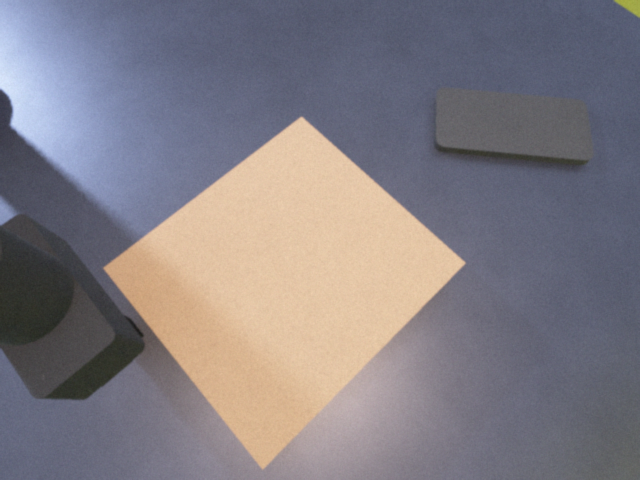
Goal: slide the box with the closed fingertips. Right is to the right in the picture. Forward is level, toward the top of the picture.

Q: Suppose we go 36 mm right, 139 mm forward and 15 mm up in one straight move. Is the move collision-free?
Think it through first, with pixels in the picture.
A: Path of the gripper's tip: (127, 335) to (187, 172)
Height above the table: 6 mm to 21 mm
After 12 mm, a finger hits the box at (131, 303).
Answer: No
